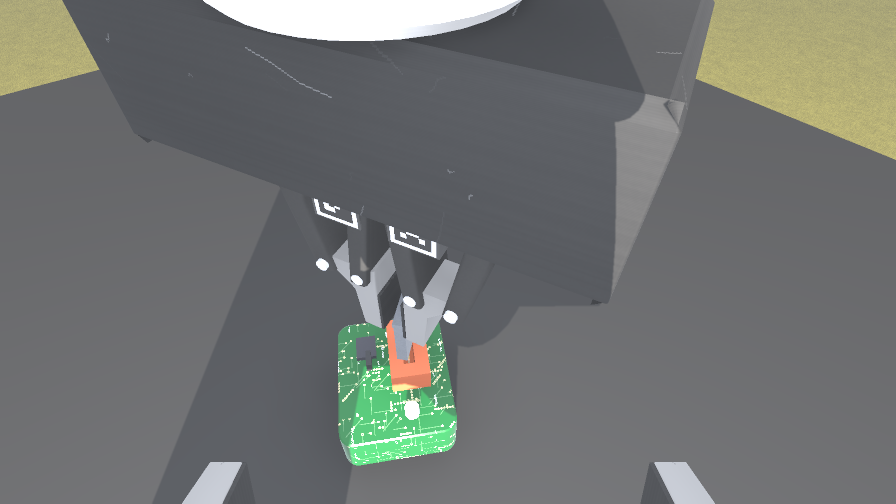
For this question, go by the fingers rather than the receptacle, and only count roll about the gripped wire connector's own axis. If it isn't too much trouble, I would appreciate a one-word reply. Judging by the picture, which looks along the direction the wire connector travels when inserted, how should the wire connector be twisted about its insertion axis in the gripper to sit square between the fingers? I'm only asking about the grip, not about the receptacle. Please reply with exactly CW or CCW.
CW
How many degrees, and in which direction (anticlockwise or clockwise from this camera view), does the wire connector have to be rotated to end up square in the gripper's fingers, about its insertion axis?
16°, clockwise
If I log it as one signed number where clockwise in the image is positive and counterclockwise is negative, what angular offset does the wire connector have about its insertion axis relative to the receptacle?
20°
